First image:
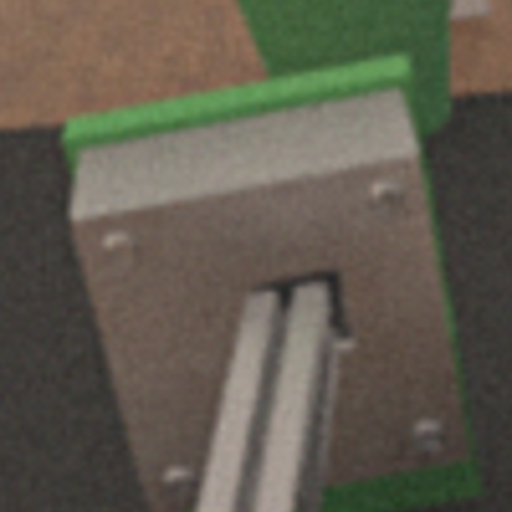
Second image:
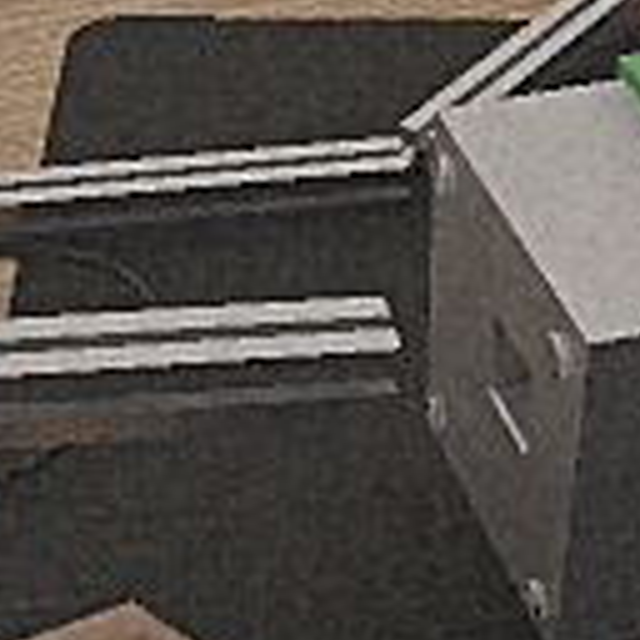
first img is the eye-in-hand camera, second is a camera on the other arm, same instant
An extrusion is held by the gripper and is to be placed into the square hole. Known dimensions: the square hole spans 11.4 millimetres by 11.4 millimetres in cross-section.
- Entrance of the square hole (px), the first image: (304, 315)
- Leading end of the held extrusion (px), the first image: (294, 323)
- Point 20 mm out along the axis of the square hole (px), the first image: (312, 386)
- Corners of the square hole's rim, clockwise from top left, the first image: (256, 287), (337, 272), (351, 343), (272, 358)
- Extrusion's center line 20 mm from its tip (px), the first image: (282, 392)
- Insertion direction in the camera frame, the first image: [-0.08, -0.45, 0.89]
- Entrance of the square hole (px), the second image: (509, 383)
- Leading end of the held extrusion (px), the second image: (388, 357)
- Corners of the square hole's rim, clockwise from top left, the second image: (495, 317), (530, 375), (524, 449), (490, 390)
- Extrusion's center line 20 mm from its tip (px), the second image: (216, 369)
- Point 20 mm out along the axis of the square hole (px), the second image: (350, 417)
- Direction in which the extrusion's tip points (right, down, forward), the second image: [0.97, -0.09, 0.23]
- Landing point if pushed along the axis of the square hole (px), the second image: (510, 332)
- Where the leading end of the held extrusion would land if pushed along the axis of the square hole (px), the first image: (289, 272)
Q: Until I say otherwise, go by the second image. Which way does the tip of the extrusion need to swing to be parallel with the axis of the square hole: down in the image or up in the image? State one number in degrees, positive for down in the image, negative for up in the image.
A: -7
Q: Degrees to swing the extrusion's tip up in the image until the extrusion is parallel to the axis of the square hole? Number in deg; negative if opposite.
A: 7
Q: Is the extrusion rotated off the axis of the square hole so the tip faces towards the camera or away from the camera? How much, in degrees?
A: 2° towards
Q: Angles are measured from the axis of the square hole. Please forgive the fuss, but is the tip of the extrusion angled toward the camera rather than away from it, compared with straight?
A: Yes
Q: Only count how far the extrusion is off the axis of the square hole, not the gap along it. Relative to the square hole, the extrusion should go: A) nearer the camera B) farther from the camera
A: B
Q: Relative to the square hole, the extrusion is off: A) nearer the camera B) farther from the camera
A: A
